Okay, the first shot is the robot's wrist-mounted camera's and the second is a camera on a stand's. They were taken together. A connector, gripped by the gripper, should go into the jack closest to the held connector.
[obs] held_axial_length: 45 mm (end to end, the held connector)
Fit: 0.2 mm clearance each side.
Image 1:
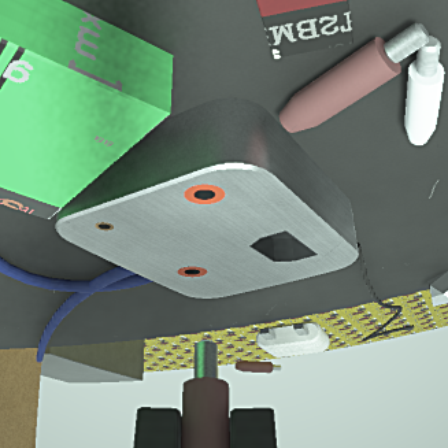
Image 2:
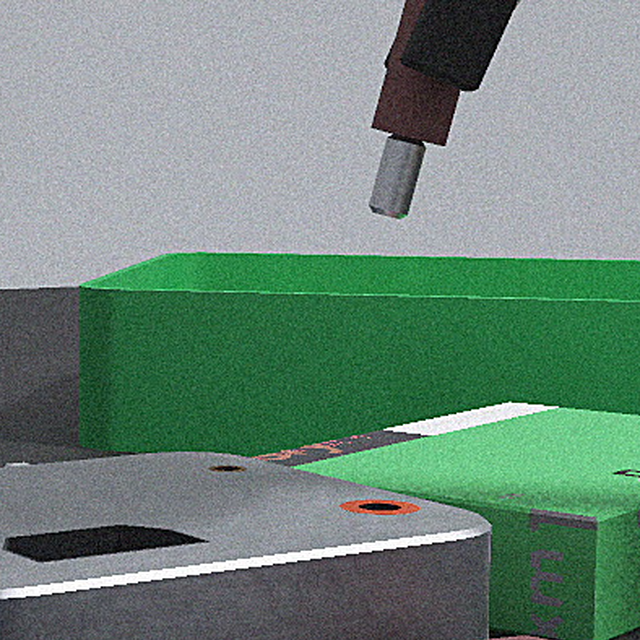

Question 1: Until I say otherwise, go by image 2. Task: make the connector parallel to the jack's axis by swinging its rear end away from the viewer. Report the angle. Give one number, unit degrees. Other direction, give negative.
-2
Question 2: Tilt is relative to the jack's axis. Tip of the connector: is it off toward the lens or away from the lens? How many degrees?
Toward the lens, 2°
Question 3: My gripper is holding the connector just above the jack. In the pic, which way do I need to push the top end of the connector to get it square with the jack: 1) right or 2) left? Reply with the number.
2
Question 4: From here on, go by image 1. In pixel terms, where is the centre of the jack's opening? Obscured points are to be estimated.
[204, 194]
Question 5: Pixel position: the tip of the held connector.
[206, 343]
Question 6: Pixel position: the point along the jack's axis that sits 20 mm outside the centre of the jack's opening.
[205, 264]
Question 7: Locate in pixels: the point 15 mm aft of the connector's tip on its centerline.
[205, 402]
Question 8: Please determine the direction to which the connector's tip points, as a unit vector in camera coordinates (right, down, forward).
[0.00, -0.63, 0.78]
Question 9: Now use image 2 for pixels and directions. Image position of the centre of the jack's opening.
[379, 507]
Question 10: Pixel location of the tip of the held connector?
[386, 216]
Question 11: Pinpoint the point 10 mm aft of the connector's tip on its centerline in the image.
[406, 144]
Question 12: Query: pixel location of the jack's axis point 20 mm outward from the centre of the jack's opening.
[382, 363]
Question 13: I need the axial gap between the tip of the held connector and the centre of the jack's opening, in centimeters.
4.02
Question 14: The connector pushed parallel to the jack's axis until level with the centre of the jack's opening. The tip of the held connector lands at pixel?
[380, 507]
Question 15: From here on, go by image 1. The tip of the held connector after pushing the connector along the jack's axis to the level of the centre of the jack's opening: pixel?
[204, 194]
